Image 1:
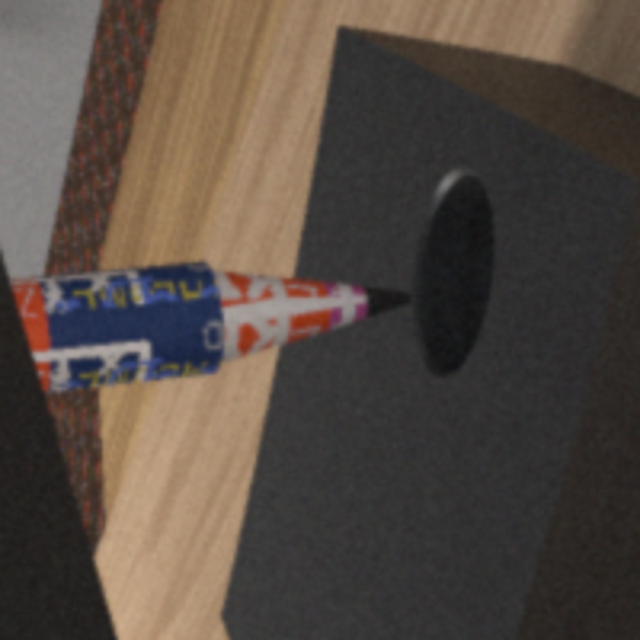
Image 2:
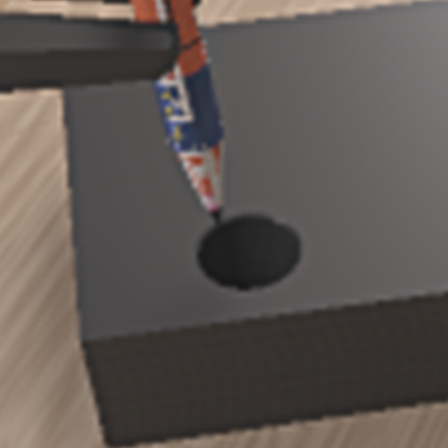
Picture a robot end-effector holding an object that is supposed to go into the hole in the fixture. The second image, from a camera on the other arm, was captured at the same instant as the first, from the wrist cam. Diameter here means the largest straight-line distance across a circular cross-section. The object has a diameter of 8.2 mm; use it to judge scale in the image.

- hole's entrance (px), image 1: [451, 272]
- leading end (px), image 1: [409, 297]
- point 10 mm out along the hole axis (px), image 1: [331, 256]
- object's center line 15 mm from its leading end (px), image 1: [219, 316]
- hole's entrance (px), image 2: [248, 250]
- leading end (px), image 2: [219, 226]
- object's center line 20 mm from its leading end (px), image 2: [190, 112]
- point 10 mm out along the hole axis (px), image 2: [242, 203]
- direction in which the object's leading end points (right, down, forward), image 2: [0.11, 0.75, 0.65]
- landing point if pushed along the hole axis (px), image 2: [222, 247]
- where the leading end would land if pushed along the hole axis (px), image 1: [463, 305]

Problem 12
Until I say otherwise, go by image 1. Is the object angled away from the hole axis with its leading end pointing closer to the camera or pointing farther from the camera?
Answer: farther

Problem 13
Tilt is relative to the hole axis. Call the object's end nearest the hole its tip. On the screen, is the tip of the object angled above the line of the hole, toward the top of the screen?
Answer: Yes

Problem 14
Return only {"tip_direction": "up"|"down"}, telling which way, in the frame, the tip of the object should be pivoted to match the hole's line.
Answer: {"tip_direction": "down"}

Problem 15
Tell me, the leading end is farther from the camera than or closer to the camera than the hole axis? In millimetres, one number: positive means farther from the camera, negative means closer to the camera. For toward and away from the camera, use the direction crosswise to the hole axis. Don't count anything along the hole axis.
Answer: -3.2
